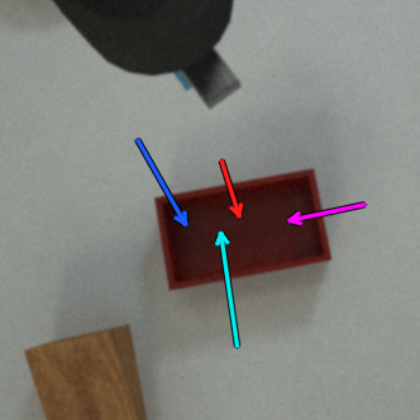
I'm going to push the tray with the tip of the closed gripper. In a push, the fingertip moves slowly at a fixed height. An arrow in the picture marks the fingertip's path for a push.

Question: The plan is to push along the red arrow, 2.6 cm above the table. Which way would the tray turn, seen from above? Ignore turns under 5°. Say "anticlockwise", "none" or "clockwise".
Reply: none
